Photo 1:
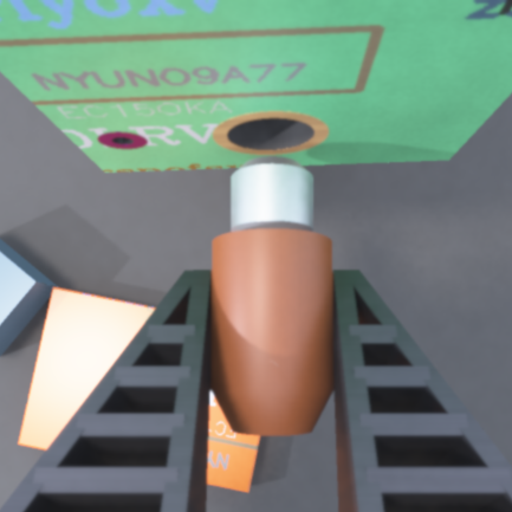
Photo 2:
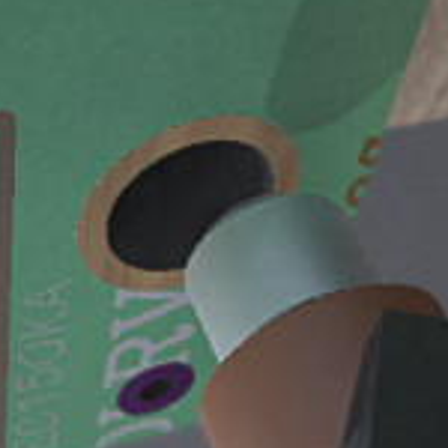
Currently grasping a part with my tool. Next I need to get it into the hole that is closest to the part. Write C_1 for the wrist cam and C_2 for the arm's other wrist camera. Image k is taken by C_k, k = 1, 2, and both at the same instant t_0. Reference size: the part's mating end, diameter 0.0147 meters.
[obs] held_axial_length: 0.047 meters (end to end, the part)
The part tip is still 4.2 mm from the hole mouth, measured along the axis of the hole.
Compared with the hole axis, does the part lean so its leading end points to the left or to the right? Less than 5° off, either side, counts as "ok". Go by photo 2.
ok
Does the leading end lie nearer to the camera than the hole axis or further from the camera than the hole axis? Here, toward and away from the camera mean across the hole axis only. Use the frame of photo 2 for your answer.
further
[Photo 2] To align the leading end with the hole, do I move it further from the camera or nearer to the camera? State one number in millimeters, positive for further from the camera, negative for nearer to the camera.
-2.0
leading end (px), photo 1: (272, 166)
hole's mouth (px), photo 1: (270, 135)
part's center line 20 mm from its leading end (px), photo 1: (272, 276)
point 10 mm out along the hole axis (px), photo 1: (272, 192)
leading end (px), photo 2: (258, 235)
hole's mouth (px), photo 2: (191, 208)
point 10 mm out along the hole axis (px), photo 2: (241, 298)
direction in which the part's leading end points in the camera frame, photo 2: [-0.40, -0.84, 0.36]
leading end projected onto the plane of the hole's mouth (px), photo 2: (237, 199)
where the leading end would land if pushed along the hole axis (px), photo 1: (271, 143)
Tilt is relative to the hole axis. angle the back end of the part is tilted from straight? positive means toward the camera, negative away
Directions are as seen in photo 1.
+3°
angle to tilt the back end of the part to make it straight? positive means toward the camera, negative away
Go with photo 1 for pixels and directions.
-3°
